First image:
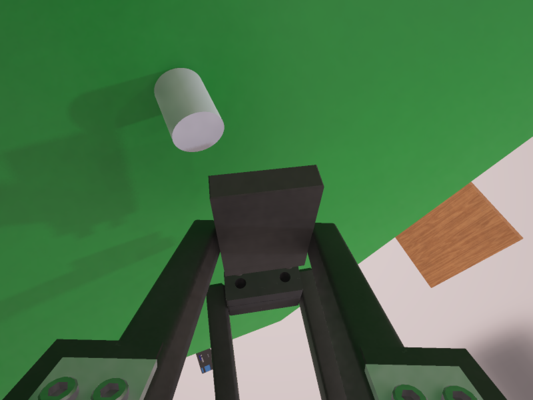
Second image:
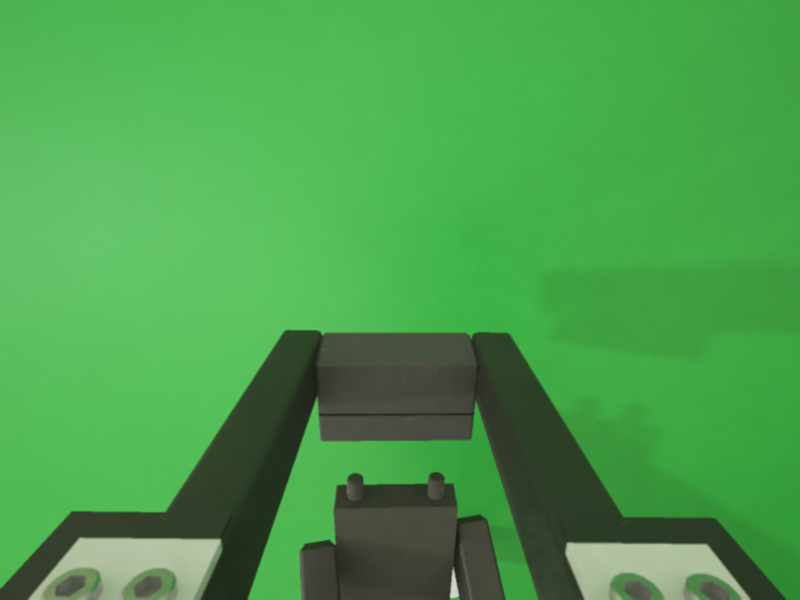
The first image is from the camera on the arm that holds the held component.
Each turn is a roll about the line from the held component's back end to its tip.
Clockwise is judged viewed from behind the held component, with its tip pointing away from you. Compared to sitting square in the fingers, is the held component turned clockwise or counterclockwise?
counterclockwise

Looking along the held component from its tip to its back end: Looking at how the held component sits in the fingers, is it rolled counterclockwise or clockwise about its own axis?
clockwise

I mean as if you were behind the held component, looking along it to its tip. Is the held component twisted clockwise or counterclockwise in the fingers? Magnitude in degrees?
counterclockwise, 10°

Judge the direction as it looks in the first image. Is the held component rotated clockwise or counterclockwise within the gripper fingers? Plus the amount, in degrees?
counterclockwise, 10°

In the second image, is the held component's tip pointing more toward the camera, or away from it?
toward
